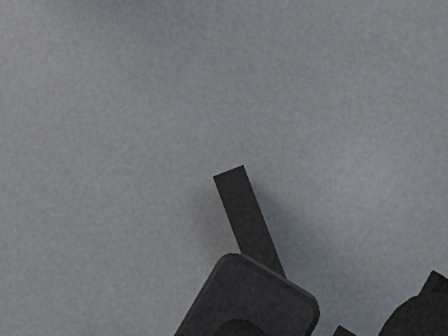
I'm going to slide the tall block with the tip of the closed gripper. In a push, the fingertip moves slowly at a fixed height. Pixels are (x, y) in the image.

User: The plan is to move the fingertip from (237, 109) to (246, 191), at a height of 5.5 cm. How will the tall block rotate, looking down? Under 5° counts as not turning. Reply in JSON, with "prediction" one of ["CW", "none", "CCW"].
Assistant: {"prediction": "none"}

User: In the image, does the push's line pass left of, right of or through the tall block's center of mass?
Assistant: Through it

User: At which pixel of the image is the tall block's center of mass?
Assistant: (252, 230)
